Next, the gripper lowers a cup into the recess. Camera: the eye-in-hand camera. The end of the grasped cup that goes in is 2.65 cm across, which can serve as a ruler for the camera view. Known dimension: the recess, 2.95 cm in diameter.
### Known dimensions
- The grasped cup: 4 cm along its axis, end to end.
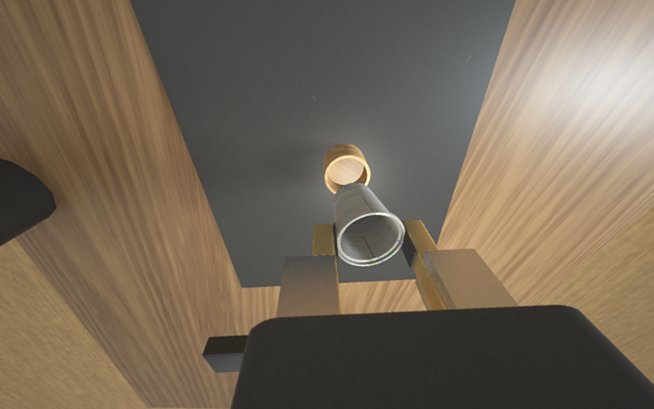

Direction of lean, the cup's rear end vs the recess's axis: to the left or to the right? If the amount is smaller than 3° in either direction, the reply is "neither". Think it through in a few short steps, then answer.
Tip at (352, 200)
30 mm back along its center line: (365, 228)
If it were straight, that would be at (359, 229)
The difference has a component of 5.3 px to the right
At about 1.83 px/mm, that's 5.3 / 1.83 = 2.9 mm
Its rear end leans asin(2.9 / 30) = 6° that way, so its tip points to the left
So: Right

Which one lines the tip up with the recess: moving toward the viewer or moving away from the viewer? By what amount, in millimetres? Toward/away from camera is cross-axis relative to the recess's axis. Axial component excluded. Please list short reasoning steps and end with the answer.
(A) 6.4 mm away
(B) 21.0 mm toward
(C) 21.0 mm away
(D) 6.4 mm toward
Tip at (352, 200), recess at (347, 177)
Gap along the axis ≈ 21.6 mm
Pushed straight in, it lands at (349, 184)
Its miss has a component of 7.7 px away from the viewer
Scale that way ≈ 1.2 px/mm
Offset = 7.7 / 1.2 = 6.4 mm
So: D
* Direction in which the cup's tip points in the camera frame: [-0.13, -0.54, 0.83]
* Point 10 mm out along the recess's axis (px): (348, 183)
